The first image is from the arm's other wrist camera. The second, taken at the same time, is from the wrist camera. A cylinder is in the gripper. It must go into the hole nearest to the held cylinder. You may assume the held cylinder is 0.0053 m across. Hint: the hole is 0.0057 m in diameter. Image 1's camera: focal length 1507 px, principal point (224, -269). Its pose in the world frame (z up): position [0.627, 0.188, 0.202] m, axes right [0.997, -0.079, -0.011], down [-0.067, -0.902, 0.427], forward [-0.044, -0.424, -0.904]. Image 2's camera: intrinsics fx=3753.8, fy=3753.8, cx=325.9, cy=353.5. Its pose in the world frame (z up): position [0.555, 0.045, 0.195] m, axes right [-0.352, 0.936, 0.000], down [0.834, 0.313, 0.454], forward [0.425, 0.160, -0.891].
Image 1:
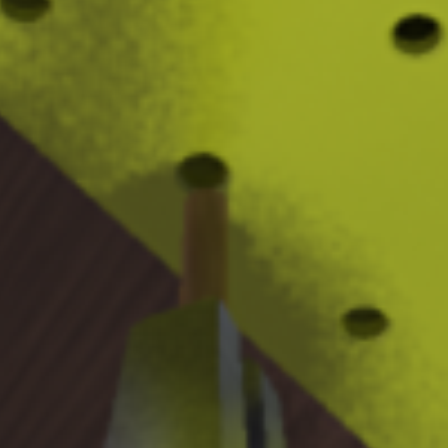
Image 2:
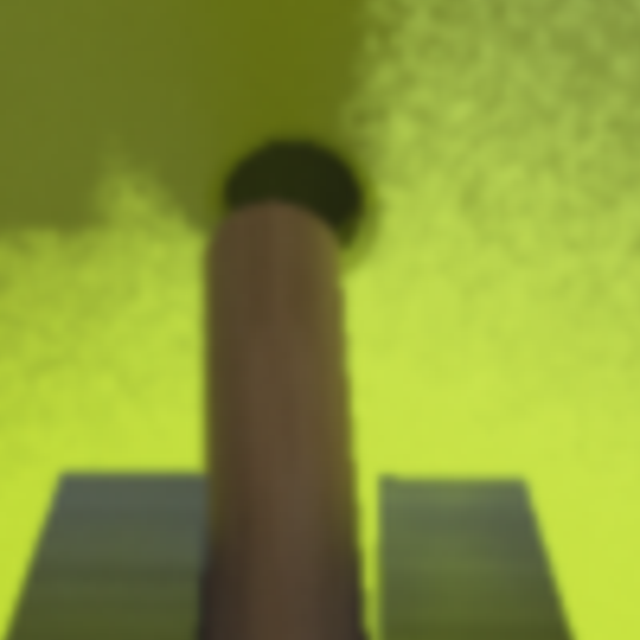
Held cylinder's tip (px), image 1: (206, 206)
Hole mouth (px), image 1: (203, 175)
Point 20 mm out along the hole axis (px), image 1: (199, 305)
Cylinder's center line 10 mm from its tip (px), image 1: (205, 268)
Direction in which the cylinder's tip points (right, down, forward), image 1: [0.01, -0.39, 0.92]
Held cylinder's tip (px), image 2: (271, 266)
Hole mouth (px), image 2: (292, 212)
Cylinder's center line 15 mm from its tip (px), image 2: (279, 463)
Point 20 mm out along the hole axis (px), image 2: (287, 459)
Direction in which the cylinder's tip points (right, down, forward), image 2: [-0.03, -0.47, 0.88]
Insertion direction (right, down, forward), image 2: [0.00, -0.45, 0.89]
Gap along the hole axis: 4.5 mm
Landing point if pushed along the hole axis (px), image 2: (273, 215)
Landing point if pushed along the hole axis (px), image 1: (207, 179)
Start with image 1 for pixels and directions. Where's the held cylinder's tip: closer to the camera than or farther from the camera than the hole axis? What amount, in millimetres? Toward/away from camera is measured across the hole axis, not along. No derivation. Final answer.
0.6 mm farther
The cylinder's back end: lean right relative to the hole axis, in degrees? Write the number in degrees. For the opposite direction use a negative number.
0
